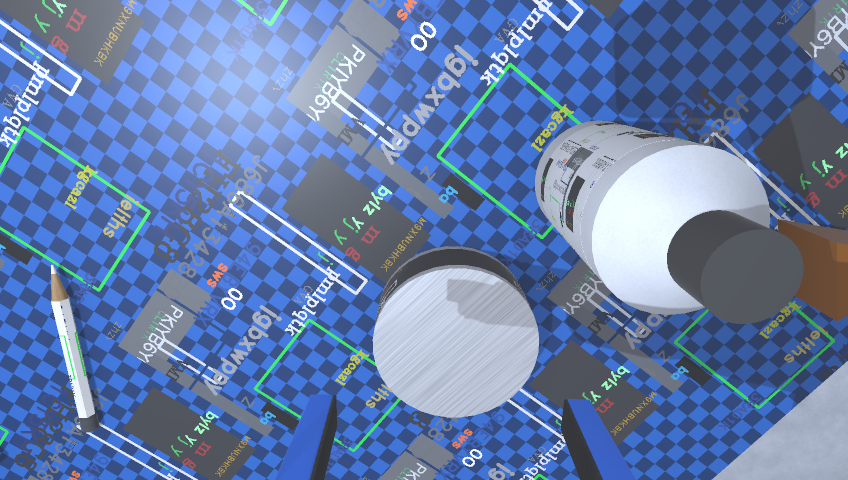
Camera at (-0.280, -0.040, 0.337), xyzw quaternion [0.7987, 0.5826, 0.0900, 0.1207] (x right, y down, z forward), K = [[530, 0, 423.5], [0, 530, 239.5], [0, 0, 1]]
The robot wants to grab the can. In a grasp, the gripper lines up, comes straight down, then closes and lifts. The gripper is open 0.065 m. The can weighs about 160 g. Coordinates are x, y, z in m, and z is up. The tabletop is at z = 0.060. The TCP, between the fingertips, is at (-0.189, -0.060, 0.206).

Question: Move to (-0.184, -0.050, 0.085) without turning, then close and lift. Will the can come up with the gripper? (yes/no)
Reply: no

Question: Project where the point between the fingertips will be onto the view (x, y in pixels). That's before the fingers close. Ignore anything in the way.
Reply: (459, 268)

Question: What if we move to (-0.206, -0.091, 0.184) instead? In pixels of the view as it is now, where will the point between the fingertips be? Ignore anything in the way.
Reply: (341, 353)

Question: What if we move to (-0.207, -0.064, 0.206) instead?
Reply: (419, 361)

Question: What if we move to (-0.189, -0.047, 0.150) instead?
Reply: (476, 315)
